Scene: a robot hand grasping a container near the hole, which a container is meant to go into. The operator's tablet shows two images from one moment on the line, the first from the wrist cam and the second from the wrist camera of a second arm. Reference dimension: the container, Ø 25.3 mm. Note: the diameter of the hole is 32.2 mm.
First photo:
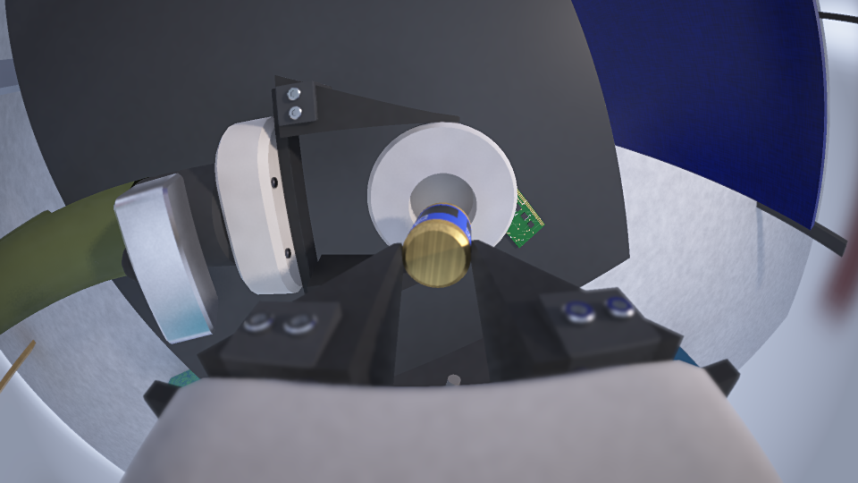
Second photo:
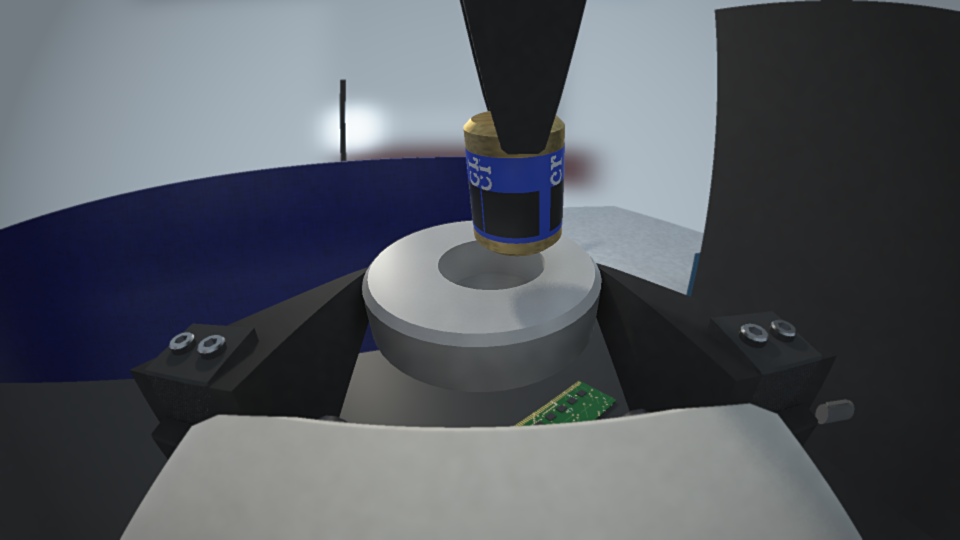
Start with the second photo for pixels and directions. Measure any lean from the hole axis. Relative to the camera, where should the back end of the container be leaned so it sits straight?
Away from the camera
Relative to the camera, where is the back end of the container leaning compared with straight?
Toward the camera
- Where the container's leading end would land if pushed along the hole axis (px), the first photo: (443, 222)
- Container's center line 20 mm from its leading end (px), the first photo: (439, 244)
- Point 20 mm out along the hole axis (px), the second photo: (490, 197)
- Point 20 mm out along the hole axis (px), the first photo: (444, 220)
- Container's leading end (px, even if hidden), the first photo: (443, 228)
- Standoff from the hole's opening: 8.1 mm
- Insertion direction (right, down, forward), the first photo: [0.01, -0.39, 0.92]
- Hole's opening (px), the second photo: (491, 261)
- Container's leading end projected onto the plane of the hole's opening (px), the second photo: (517, 260)
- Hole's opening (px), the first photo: (442, 206)
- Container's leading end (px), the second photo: (518, 235)
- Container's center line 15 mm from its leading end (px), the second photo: (516, 188)
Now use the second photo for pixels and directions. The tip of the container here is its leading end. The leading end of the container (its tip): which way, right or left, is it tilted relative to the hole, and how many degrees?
Right, 2.2°
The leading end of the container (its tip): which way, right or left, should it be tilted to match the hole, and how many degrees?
Left, 2.2°
